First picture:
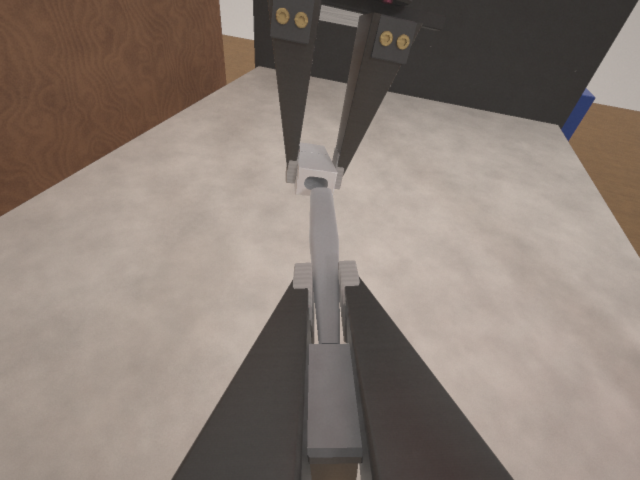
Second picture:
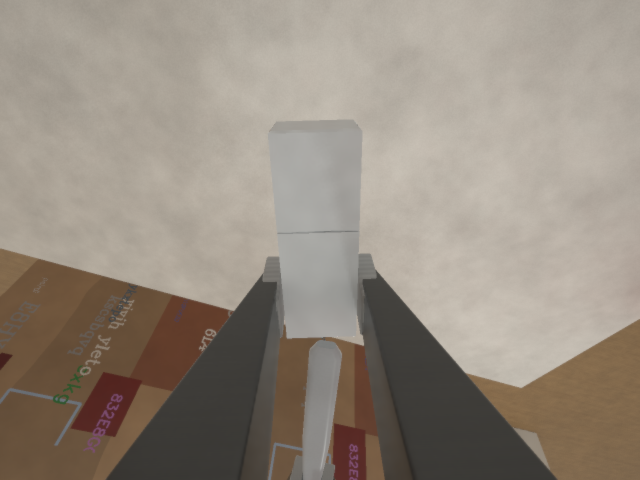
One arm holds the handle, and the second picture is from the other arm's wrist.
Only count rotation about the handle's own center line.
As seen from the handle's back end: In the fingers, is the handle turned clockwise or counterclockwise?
clockwise
